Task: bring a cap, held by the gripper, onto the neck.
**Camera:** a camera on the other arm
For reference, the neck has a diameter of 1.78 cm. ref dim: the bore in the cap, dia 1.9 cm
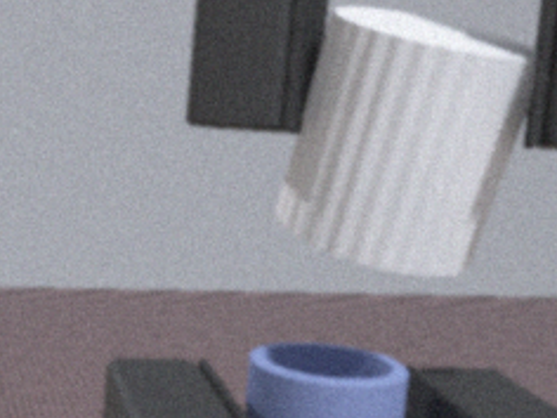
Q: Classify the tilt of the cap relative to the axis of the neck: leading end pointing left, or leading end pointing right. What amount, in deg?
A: 11 degrees left
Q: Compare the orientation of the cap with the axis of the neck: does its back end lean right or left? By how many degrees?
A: 11 degrees right
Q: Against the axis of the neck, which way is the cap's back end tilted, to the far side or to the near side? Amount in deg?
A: 11 degrees to the near side
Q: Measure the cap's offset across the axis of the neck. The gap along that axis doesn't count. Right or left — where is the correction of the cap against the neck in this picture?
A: Left
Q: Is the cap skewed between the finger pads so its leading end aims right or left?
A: left
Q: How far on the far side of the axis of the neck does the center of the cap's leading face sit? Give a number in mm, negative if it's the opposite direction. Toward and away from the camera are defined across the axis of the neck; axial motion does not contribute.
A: 5.2
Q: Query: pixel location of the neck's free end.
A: (327, 361)
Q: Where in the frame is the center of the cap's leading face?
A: (371, 234)
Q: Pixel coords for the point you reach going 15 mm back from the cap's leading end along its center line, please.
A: (410, 112)
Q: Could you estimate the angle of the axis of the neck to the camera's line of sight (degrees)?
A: 76
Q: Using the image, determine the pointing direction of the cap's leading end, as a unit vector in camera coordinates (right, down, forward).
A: [-0.16, 0.91, 0.39]
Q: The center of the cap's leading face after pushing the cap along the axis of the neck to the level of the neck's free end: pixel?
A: (358, 354)
